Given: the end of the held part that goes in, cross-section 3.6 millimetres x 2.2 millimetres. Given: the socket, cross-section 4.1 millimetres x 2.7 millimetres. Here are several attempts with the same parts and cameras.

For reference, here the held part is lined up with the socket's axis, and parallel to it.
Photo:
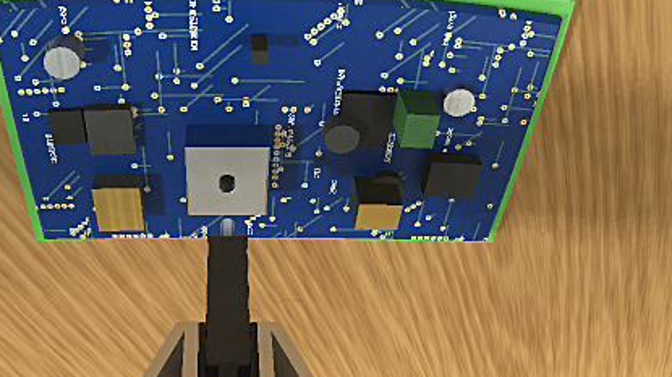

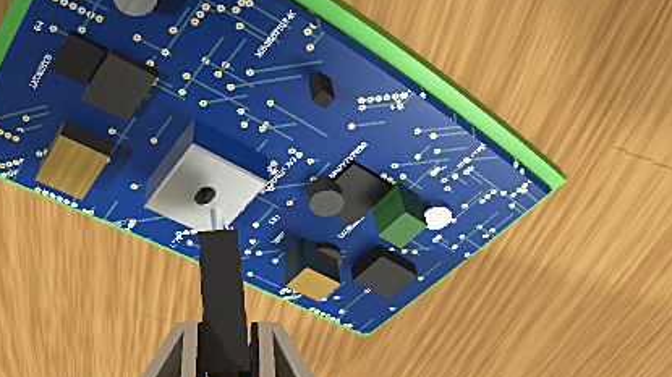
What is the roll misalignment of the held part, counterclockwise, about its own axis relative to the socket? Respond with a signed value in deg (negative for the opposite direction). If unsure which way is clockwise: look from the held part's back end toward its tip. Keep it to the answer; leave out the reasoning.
+36

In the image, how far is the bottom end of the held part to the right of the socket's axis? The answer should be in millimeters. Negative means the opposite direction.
+2

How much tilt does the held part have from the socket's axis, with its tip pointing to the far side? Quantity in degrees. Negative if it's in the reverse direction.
-7

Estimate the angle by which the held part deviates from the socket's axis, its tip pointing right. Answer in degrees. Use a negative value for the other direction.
-4

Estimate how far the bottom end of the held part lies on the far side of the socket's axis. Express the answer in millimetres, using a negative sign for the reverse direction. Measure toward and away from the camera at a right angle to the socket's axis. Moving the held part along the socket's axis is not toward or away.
+1
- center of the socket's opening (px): (205, 196)

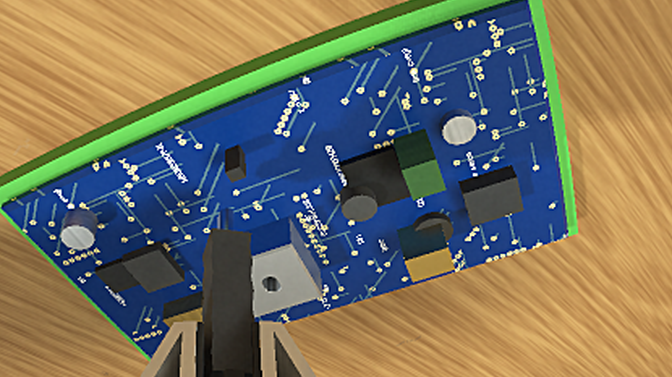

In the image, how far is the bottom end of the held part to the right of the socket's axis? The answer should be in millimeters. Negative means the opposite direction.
-7

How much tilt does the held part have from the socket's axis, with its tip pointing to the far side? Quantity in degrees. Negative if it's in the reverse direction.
-7

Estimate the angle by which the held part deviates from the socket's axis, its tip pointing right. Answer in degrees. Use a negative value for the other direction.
0

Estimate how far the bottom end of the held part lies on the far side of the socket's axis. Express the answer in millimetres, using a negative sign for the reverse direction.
-17
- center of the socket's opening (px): (271, 284)

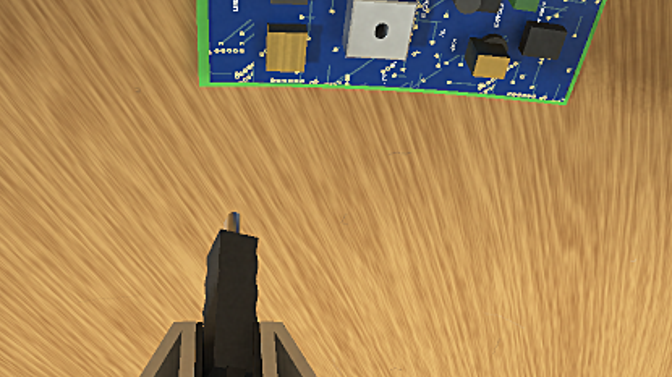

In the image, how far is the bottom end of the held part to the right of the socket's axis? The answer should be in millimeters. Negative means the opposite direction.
-32

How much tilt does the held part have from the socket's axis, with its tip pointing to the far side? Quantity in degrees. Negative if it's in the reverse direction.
0

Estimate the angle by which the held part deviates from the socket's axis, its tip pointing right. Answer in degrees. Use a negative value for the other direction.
+2
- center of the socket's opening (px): (381, 31)

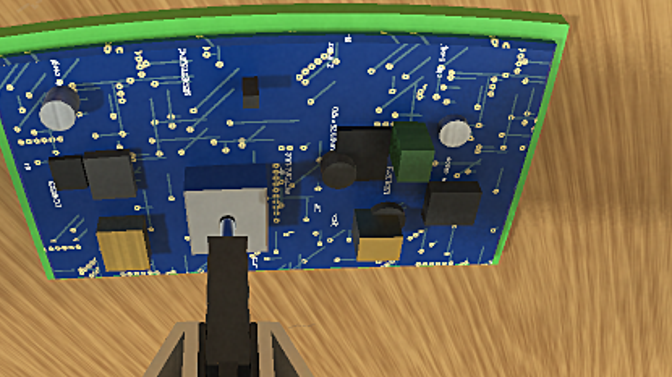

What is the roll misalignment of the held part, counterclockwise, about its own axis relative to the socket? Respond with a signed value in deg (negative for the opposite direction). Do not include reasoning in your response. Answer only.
-3

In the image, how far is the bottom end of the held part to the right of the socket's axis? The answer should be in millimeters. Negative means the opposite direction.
0

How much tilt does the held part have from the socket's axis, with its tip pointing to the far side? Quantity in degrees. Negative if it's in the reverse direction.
0

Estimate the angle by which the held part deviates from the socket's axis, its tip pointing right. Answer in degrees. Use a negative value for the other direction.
0

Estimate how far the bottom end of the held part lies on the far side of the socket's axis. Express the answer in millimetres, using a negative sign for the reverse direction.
-6
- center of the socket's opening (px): (227, 224)

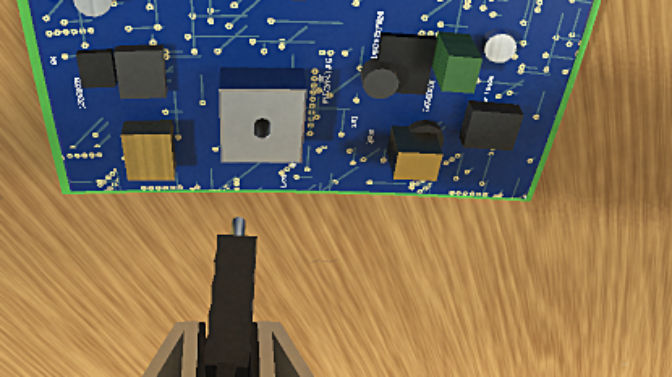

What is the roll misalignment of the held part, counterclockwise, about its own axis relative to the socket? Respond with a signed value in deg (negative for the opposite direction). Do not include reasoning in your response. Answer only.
-1

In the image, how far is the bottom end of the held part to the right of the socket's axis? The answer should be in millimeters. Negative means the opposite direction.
-4

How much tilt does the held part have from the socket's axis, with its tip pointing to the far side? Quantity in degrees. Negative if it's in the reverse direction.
0

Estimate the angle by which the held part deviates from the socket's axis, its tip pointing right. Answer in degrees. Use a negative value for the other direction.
+3

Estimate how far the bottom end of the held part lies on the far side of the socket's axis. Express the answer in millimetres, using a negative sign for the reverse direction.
+9
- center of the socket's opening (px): (262, 128)

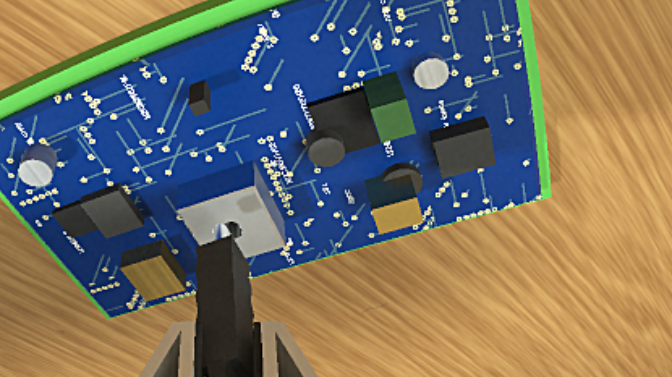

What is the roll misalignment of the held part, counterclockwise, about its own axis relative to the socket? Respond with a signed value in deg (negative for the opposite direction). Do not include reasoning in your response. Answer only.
+1

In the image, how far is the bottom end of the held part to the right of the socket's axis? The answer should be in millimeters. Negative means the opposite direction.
-2

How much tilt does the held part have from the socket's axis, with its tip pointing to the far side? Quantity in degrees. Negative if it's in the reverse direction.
+3

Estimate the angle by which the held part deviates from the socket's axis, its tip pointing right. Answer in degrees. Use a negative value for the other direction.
-2

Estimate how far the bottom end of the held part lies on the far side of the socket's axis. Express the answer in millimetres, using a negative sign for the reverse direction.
-4
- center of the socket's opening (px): (232, 230)

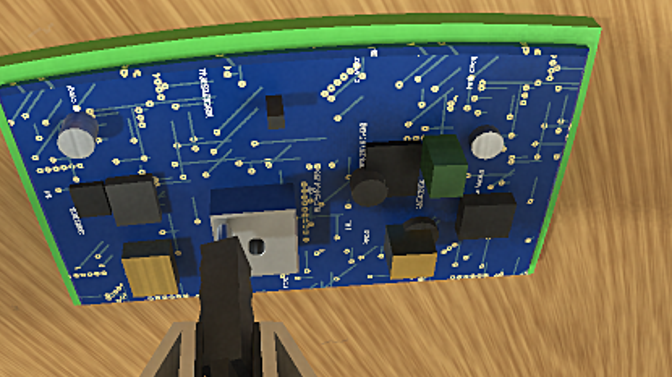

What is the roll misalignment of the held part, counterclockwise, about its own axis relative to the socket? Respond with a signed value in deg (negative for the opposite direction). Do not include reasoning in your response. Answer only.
+12

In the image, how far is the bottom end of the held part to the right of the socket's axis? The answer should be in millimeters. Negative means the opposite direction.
-5

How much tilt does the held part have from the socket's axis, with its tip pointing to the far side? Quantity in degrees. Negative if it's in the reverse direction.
+3

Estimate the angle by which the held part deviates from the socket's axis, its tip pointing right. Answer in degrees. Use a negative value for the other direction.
-1

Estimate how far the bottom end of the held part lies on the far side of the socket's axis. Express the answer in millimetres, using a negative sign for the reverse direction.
-5
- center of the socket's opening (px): (256, 247)
